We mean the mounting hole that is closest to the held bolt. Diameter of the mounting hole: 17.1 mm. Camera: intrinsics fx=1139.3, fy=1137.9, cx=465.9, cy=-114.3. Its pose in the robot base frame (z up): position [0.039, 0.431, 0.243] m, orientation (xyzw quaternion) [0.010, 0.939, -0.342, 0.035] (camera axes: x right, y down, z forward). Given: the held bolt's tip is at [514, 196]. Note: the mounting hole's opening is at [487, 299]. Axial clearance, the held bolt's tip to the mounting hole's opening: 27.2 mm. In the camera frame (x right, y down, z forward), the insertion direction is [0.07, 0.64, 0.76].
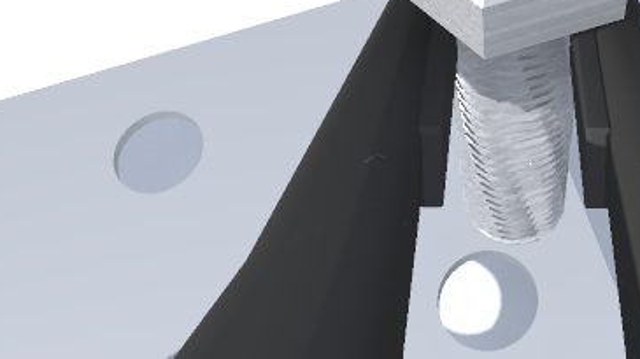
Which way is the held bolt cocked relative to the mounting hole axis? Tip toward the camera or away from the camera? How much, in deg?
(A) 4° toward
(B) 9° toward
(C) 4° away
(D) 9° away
C

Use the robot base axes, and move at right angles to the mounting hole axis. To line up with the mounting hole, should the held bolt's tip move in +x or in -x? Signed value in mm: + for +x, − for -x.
5.7

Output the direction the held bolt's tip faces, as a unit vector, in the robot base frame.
[0.04, -0.06, -1.00]

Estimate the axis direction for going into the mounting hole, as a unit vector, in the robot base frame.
[0.00, 0.00, -1.00]

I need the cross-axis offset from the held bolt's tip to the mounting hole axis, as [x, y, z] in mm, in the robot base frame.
[5.7, 5.8, 0.0]

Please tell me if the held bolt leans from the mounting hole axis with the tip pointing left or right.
left

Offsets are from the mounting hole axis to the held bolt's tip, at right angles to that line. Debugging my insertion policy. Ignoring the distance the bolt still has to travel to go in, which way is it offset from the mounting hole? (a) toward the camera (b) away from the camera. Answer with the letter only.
b

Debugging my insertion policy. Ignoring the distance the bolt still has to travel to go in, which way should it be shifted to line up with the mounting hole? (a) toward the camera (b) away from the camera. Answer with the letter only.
a

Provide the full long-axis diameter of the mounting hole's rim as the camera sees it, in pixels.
101

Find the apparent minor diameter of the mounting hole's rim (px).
99

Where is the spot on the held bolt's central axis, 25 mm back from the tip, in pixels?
[514, 127]

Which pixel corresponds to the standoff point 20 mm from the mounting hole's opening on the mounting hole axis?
[480, 252]

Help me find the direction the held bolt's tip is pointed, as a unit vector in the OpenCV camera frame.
[0.03, 0.59, 0.80]

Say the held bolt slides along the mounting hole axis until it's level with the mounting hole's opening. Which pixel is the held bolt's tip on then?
[520, 264]

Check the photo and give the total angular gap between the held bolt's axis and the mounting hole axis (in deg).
4

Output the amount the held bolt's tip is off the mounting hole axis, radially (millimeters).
8.2
